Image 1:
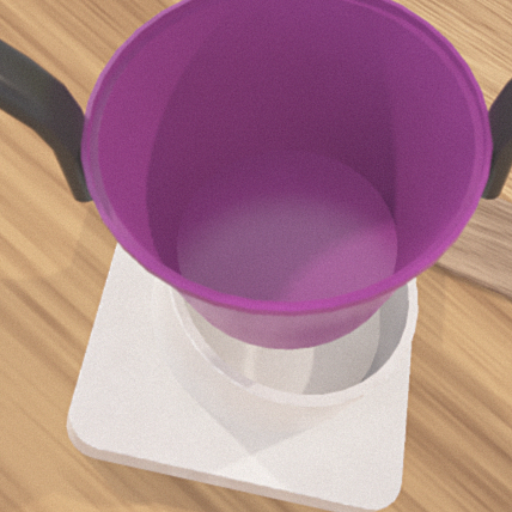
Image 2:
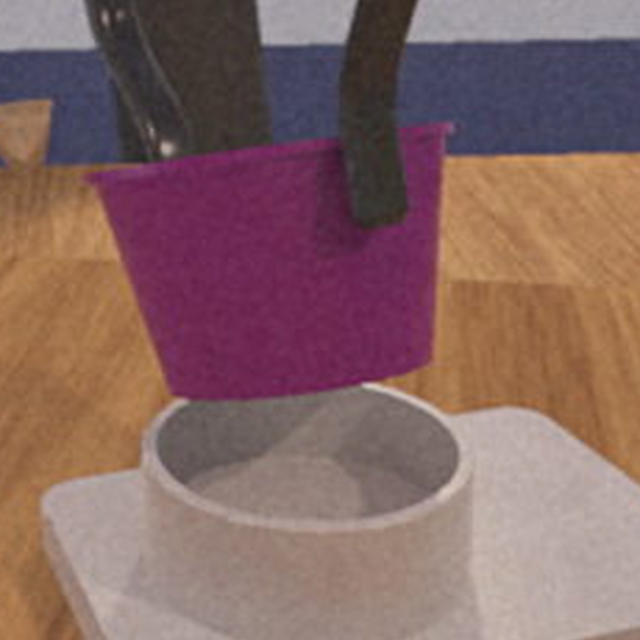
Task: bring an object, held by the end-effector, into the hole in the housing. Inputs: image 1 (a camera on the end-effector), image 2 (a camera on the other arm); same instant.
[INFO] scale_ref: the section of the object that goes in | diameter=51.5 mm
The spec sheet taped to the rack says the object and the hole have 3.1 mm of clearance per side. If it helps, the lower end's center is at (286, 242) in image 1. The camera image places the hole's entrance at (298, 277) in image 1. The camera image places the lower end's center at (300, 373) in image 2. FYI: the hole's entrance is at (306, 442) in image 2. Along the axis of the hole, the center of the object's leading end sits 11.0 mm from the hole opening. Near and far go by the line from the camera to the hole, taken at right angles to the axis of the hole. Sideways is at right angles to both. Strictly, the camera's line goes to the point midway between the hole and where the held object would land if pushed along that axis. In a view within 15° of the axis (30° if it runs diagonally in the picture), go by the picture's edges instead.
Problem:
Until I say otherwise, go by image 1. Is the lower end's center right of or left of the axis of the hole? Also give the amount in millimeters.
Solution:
Left, 6.9 mm

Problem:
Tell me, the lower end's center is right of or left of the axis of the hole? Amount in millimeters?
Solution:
Left, 6.9 mm

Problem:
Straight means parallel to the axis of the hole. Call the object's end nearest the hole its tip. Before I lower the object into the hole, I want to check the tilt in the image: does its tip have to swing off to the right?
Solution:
No
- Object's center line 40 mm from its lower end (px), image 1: (286, 137)
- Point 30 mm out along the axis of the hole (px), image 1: (344, 217)
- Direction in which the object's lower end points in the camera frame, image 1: [0.01, 0.47, 0.88]
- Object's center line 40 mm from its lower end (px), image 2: (269, 169)
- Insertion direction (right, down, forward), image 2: [0.02, 0.98, 0.19]
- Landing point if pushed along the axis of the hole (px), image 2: (299, 426)
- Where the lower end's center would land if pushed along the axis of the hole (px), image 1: (272, 263)
